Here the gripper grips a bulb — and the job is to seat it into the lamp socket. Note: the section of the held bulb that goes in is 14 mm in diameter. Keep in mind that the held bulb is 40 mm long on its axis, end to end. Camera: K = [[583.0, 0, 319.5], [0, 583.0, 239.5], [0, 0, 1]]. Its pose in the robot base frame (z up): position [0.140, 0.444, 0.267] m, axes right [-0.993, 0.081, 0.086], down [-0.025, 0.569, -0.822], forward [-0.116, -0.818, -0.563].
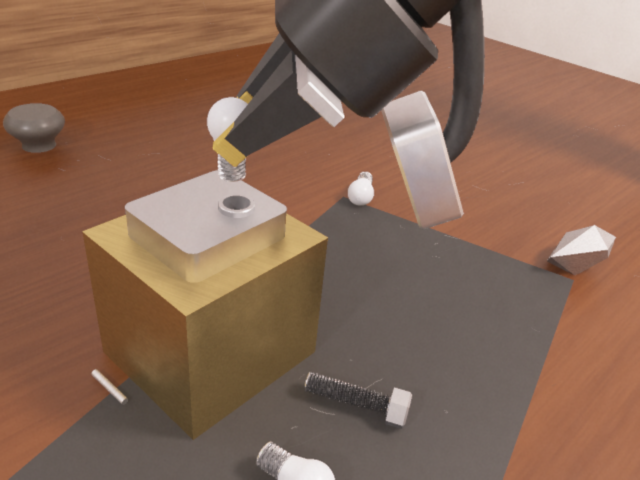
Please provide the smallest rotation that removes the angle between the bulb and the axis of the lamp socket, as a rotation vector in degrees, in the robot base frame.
[0, 0, 0]
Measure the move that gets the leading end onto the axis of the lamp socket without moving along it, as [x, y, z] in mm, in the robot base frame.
[-2.5, 0.0, 0.0]
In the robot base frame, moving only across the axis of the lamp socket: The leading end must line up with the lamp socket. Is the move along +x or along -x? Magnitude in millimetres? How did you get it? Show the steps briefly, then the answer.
Move right ≈ 2.5 mm, along [-1.00, -0.04, 0.00]
Move farther from the camera ≈ -0.1 mm, along [0.04, -1.00, 0.00]
x: 2.5 × -1.0 + -0.1 × 0.04 = -2.5 mm
So: 2.5 mm -x
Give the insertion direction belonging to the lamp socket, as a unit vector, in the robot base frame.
[0.00, 0.00, -1.00]
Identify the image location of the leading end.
(231, 175)
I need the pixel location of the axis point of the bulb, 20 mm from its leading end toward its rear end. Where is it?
(231, 139)
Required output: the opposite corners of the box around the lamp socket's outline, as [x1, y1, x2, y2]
[222, 195, 250, 209]
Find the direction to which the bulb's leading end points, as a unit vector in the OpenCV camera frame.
[-0.09, 0.82, 0.56]
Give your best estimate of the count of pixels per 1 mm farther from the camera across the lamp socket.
1.0
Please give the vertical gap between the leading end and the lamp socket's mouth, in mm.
15.5
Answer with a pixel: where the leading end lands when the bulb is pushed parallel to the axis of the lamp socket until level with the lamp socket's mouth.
(231, 202)
